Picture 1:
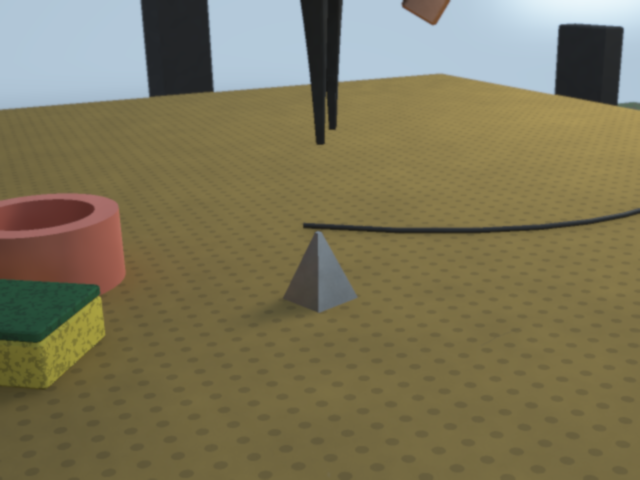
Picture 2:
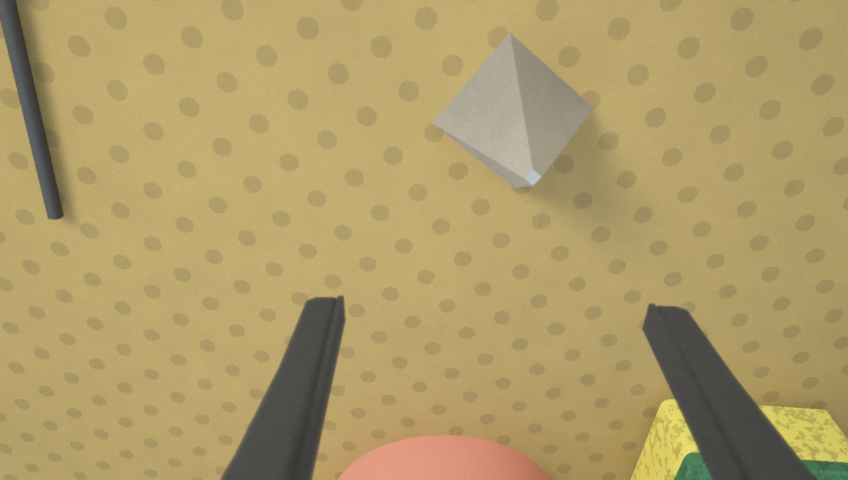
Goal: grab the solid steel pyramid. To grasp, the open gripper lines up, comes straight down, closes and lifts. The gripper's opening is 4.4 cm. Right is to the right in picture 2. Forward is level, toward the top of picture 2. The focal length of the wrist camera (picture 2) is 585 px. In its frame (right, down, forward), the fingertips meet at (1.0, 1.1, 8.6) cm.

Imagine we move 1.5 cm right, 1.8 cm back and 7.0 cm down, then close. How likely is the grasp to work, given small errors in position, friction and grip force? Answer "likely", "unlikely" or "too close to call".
unlikely

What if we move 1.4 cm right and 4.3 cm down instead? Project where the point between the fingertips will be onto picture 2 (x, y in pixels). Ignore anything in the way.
(544, 184)

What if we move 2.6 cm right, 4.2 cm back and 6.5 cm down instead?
(557, 286)
